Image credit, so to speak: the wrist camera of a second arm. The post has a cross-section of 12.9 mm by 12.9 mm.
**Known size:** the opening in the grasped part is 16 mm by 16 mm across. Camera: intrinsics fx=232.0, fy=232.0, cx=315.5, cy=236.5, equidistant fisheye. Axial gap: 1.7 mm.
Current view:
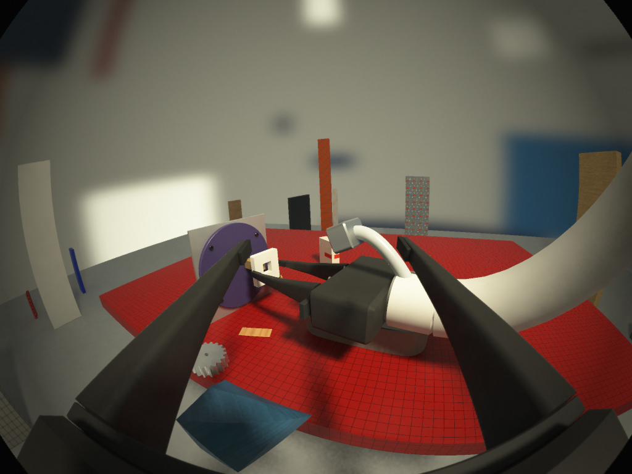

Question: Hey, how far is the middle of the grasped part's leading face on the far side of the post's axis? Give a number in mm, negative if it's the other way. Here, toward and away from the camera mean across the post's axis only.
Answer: -1
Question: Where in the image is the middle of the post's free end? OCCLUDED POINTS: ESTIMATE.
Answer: (262, 267)
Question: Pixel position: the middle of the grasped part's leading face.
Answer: (263, 266)
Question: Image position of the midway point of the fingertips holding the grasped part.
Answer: (265, 267)
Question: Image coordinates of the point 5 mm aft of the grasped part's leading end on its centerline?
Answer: (266, 267)
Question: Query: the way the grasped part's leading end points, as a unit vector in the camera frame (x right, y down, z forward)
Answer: [-0.82, -0.10, 0.56]
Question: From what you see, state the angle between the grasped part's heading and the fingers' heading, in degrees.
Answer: 0°
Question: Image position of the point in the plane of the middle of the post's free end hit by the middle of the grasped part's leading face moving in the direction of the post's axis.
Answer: (262, 266)
